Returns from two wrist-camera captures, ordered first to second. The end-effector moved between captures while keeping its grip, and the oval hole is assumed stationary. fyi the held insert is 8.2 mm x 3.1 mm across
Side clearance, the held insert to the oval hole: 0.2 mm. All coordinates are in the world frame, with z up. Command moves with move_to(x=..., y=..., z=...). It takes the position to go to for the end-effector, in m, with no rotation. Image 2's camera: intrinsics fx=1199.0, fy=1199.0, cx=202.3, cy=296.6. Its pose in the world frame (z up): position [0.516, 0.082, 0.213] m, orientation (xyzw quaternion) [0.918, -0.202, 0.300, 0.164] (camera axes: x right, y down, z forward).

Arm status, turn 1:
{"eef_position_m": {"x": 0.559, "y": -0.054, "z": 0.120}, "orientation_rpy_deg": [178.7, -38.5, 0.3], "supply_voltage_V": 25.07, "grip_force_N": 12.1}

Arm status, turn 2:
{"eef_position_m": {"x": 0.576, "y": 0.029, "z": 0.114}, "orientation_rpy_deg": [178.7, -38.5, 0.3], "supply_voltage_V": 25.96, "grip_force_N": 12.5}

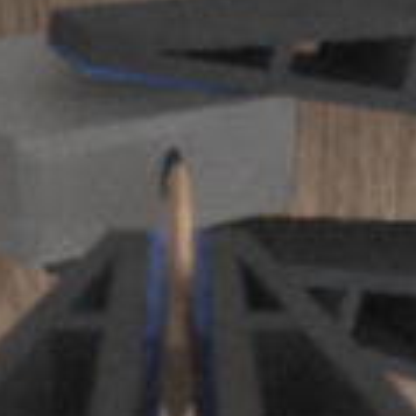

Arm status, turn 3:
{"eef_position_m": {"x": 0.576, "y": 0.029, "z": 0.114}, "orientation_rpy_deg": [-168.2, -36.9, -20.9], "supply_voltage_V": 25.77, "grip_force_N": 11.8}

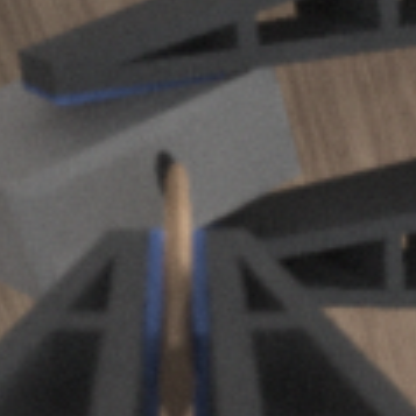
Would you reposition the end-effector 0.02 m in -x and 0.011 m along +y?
move_to(x=0.556, y=0.040, z=0.114)
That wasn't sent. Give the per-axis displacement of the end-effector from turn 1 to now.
{"x": 0.017, "y": 0.083, "z": -0.006}
